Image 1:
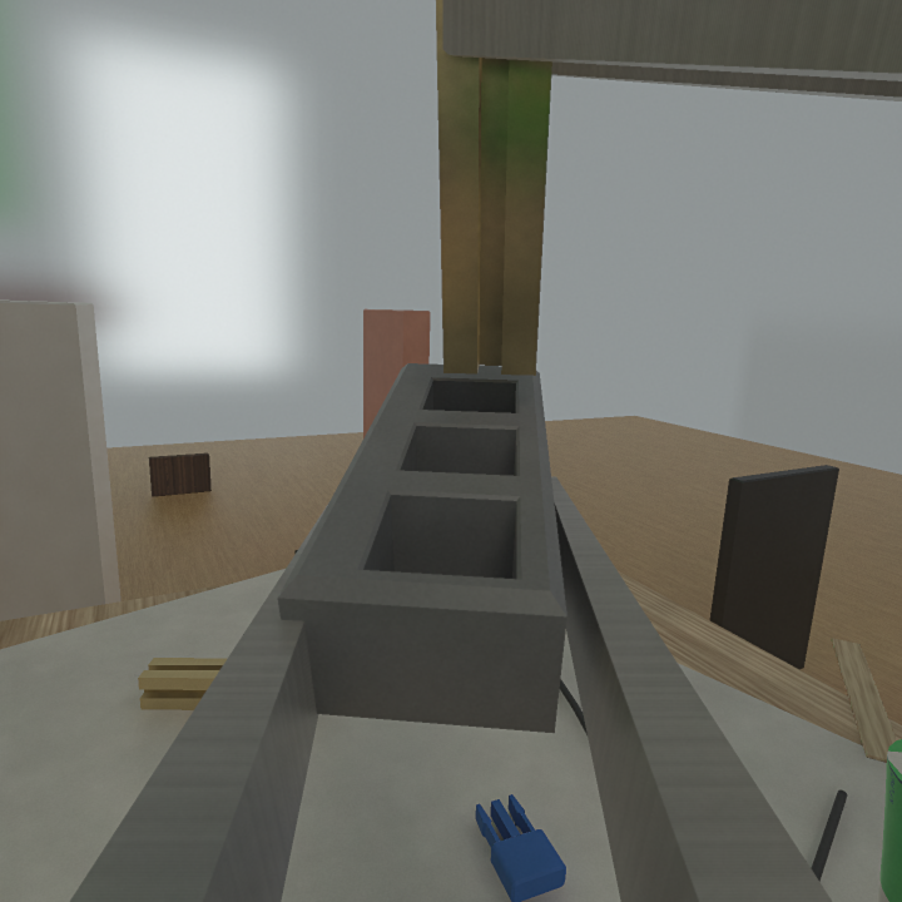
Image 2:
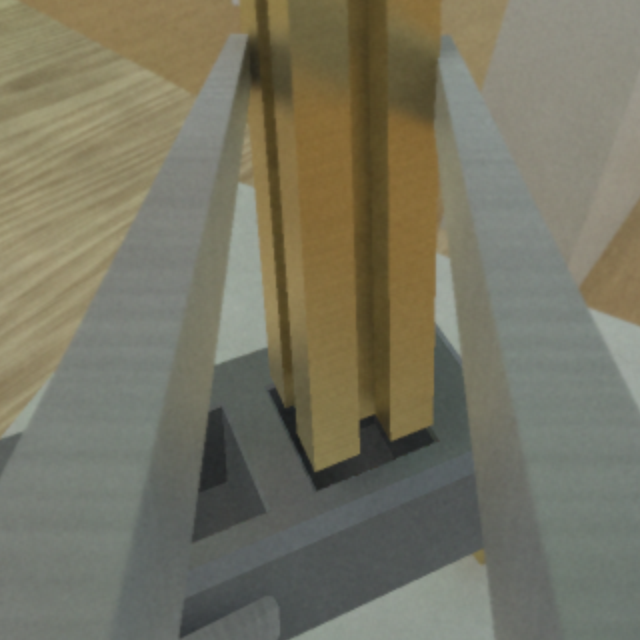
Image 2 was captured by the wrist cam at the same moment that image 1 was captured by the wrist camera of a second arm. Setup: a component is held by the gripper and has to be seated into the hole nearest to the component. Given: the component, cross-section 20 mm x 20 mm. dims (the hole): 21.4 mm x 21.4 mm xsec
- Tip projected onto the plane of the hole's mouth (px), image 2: (348, 439)
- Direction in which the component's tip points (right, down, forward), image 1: [0.01, 0.89, 0.46]
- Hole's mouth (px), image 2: (349, 413)
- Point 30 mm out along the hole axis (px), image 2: (350, 279)

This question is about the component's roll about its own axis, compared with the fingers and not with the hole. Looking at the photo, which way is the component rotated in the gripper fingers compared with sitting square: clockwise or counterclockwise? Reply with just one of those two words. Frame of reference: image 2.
counterclockwise

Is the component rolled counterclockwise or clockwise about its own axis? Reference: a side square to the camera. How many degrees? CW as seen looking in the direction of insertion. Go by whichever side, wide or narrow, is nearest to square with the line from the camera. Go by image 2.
Counterclockwise, 22°
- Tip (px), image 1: (491, 359)
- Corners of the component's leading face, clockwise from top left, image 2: (269, 374), (378, 335), (432, 424), (315, 471)
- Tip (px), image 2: (348, 398)
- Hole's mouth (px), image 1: (471, 394)

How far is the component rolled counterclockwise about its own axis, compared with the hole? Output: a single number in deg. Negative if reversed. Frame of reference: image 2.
-1

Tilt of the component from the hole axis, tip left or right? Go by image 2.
Right

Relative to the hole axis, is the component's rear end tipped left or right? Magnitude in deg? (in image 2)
Left, 2°

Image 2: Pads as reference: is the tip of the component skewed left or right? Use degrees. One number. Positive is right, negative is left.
2
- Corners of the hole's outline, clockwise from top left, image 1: (433, 378), (516, 380), (516, 412), (421, 408)

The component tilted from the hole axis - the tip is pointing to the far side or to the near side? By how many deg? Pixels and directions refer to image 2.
0°

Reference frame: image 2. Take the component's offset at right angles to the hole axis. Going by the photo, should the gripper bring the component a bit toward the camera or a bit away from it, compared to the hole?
A bit away from the camera, 5.2 mm.

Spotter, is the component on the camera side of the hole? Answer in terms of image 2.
Yes
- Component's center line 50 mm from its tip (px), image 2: (340, 145)
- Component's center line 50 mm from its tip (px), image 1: (496, 111)
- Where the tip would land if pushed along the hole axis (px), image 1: (490, 398)
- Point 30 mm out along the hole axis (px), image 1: (474, 265)

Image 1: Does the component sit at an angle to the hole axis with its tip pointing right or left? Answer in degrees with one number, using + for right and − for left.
1

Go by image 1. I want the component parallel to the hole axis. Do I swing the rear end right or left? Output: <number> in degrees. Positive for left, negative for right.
-1
